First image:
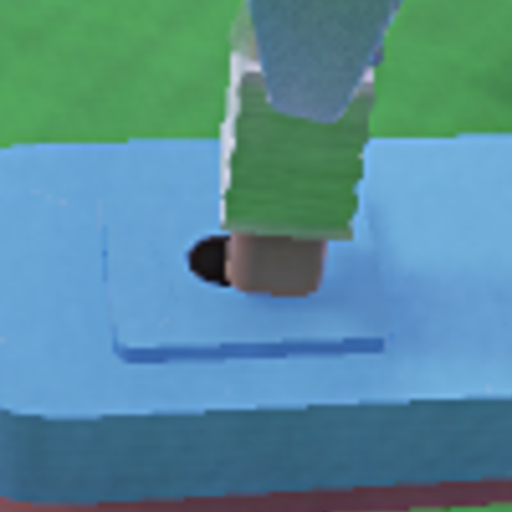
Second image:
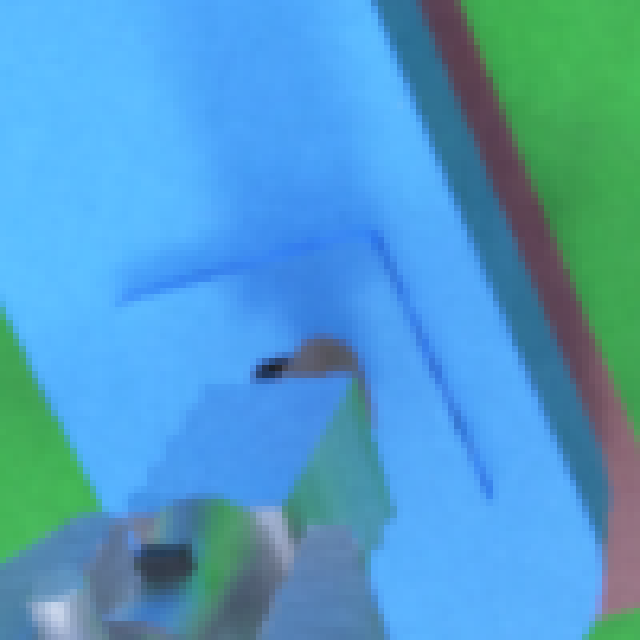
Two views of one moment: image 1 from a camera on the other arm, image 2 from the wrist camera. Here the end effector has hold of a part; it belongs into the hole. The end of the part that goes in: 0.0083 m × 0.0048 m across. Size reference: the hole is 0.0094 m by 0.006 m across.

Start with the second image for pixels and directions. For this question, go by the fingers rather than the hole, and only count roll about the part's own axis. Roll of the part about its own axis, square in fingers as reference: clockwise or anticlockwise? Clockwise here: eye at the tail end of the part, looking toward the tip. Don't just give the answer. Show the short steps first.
Across its tip, its midline runs from (304, 389) to (367, 384)
Square in the fingers, that would run from (303, 383) to (368, 389)
So it's rolled about 11° anticlockwise
Answer: anticlockwise
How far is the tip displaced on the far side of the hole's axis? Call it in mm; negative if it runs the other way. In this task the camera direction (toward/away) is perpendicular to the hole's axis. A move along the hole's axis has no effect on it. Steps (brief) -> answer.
The second image: tip at (335, 386), hole at (302, 416)
The first image: tip at (273, 279), hole at (244, 259)
Let g be the gap along the axis, d the offset away from the second image's camera, and s the offset to the right in the second image
s ≈ 1.6 mm
In the second image it looks -2.6 mm out along the axis: 0.54 g + 0.84 d - 0.01 s = -2.6
In the first image it looks 2.7 mm across the axis (right is positive): -0.9 d - 0.44 s = 2.7
Solving: g = 1.1 mm, d = -3.8 mm
Answer: -3.8
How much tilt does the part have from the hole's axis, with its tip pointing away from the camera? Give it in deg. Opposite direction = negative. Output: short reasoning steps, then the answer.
If it were straight, the part would be seen about 32° from end-on
It's seen about 35° from end-on
Its tail end leans 35 - 32 = 3° further from the camera, so its tip points nearer to the camera
Answer: -3
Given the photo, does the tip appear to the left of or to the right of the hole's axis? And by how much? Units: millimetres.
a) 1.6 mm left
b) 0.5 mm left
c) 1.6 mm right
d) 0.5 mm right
c
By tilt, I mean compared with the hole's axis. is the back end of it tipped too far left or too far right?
left
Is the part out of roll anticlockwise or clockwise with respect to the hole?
clockwise
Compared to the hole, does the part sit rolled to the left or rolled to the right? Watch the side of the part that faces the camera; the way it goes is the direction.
right
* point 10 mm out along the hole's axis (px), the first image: (254, 172)
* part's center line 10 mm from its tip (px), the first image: (287, 182)
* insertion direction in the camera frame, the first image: [-0.16, 0.76, 0.63]
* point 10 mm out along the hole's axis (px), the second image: (276, 495)
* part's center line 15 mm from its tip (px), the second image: (268, 507)
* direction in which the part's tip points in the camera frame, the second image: [0.14, -0.31, 0.94]
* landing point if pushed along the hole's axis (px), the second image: (338, 379)
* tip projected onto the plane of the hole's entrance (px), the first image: (272, 287)
